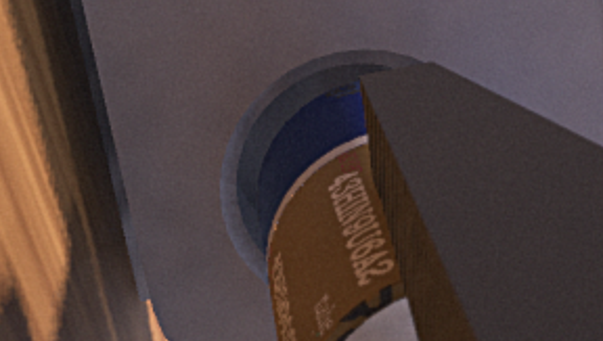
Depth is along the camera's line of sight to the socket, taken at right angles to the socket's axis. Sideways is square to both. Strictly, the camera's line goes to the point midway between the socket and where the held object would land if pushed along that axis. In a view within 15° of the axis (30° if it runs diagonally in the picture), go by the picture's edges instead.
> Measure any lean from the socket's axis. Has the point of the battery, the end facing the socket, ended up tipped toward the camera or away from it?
Toward the camera

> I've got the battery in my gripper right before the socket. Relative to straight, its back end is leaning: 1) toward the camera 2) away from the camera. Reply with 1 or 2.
2

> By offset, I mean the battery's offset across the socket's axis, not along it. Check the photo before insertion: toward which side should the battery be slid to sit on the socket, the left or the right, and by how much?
The left, 1 mm

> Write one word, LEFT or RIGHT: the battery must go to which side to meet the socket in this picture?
LEFT
